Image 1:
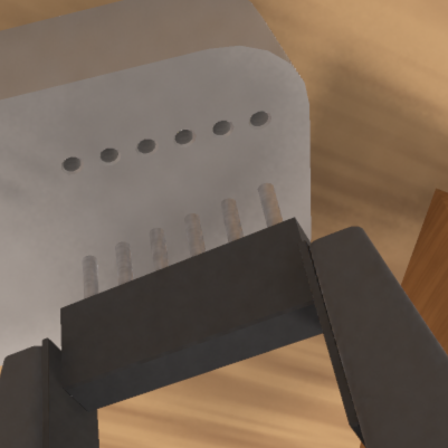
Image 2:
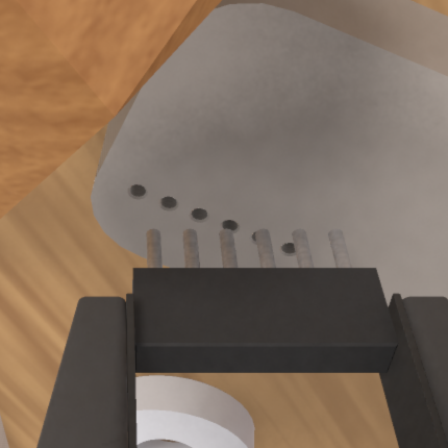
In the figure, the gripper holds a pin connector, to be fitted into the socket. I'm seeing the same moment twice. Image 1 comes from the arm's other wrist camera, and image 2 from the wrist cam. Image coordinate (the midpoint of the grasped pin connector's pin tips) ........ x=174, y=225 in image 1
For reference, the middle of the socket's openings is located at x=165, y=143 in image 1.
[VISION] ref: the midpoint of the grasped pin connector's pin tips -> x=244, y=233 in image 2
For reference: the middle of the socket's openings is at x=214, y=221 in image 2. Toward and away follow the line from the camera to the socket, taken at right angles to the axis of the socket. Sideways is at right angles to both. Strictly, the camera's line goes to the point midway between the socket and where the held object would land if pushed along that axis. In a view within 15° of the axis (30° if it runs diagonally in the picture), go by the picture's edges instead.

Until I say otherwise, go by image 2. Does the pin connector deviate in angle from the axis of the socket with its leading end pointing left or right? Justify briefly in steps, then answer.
Leading end at x=244, y=233
20 mm back along its center line: x=262, y=352
If it were straight, that would be at x=239, y=350
The difference has a component of 23.6 px right
At about 8.29 px/mm, that's 23.6 / 8.29 = 2.8 mm
Its tail end leans asin(2.8 / 20) = 8° that way, so its leading end points left
Final answer: Left
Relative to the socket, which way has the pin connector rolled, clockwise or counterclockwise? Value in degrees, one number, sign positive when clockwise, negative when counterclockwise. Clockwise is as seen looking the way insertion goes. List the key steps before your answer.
Across its leading end, its midline runs from x=148, y=233 to x=340, y=233
Matched to the socket, that would run from x=155, y=209 to x=328, y=256
So it's rolled about 21° counterclockwise
Final answer: -21
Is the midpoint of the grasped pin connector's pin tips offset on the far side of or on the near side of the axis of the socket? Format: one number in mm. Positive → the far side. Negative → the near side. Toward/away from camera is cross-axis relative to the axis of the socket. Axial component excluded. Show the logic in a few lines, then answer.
Image 2: leading end at x=244, y=233, socket at x=214, y=221
Image 1: leading end at x=174, y=225, socket at x=165, y=143
Let g be the gap along the axis, d the offset away from image 2's camera, and s the offset to the right in image 2
s ≈ 4.4 mm
In image 2 it looks 1.4 mm out along the axis: 0.7 g + 0.71 d - 0.02 s = 1.4
In image 1 it looks 10.5 mm out along the axis: 0.64 g - 0.74 d + 0.17 s = 10.5
Solving: g = 8.3 mm, d = -6.0 mm
Final answer: -6.0
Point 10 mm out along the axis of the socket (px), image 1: x=184, y=191
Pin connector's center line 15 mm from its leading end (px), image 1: x=188, y=317
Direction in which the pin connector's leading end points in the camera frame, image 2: [0.00, -0.68, 0.73]
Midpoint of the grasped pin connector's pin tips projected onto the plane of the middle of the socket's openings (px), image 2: x=246, y=194
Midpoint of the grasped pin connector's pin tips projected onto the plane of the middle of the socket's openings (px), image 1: x=159, y=186
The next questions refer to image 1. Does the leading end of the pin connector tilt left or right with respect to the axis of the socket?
Right
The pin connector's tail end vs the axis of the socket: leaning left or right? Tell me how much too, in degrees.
8 degrees left
